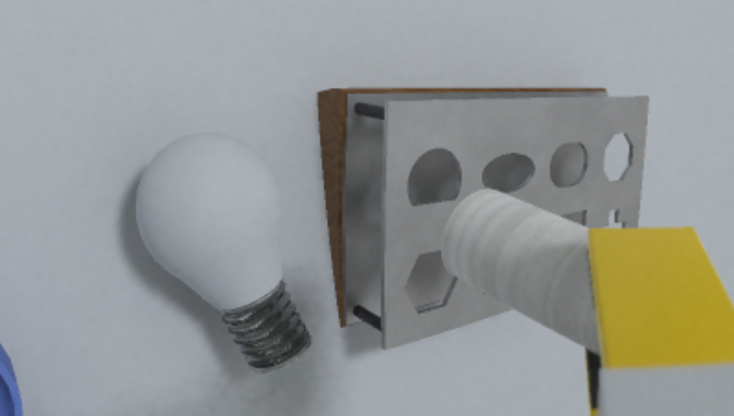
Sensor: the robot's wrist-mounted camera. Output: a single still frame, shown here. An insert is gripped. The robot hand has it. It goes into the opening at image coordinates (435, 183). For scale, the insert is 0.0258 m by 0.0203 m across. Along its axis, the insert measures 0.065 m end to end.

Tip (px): [479, 235]
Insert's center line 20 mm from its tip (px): [533, 262]
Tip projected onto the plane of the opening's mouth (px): [346, 186]
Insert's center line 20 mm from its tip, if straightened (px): [534, 254]
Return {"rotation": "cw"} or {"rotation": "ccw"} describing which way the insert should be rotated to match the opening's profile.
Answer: {"rotation": "cw"}
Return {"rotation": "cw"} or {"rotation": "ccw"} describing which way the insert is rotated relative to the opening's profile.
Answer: {"rotation": "ccw"}
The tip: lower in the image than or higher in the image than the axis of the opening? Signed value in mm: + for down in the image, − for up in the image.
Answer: 11.4
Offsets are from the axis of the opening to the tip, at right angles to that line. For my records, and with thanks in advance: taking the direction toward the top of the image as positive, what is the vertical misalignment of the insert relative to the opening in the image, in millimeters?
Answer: -11.4 mm
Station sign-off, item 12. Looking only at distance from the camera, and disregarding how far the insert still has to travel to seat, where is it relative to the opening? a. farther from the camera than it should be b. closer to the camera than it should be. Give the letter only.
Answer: b
